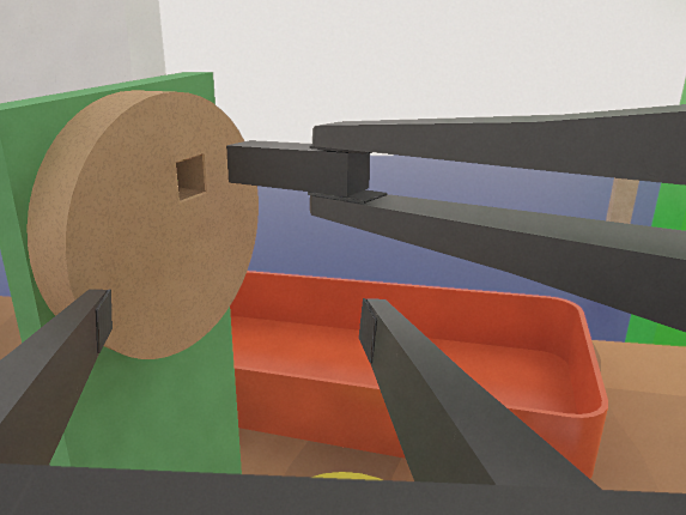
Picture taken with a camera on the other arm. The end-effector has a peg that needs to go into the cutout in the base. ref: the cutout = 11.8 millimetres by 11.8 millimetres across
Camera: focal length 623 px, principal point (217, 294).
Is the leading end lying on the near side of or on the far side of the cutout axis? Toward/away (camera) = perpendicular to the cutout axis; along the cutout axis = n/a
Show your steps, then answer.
Leading end at (239, 161), cutout at (192, 178)
Gap along the axis ≈ 21.1 mm
Pushed straight in, it lands at (186, 154)
Its miss has a component of 8.3 px to the near side
Scale that way ≈ 2.22 px/mm
Offset = 8.3 / 2.22 = 3.7 mm
Answer: Near side
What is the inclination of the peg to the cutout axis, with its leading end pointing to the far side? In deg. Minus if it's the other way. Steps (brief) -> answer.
Leading end at (239, 161)
30 mm back along its center line: (328, 168)
If it were straight, that would be at (330, 172)
The difference has a component of 2.2 px to the near side
At about 2.04 px/mm, that's 2.2 / 2.04 = 1.1 mm
Its tail end leans asin(1.1 / 30) = 2° that way, so its leading end points to the far side
Answer: 2
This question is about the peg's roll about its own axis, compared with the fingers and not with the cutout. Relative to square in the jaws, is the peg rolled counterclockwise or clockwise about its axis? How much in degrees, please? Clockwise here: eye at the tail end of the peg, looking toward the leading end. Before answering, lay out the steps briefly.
Across its leading end, its midline runs from (238, 142) to (240, 179)
Square in the fingers, that would run from (239, 142) to (240, 179)
So it's rolled about 2° counterclockwise
Answer: Counterclockwise, 2 deg
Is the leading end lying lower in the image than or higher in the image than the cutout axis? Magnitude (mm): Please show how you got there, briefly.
Leading end at (239, 161), cutout at (192, 178)
Gap along the axis ≈ 21.1 mm
Pushed straight in, it lands at (186, 154)
Its miss has a component of 22.2 px toward the top of the picture
Scale that way ≈ 3.29 px/mm
Offset = 22.2 / 3.29 = 6.7 mm
Answer: Higher, 6.7 mm
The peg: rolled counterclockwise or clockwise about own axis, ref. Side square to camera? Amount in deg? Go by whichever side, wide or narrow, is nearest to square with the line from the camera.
Counterclockwise, 12 deg
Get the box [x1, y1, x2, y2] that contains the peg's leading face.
[226, 140, 252, 182]
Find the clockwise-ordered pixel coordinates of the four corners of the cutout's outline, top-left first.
(177, 163), (203, 155), (206, 191), (180, 201)
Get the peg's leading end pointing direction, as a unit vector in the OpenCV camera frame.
[-0.73, -0.20, 0.65]
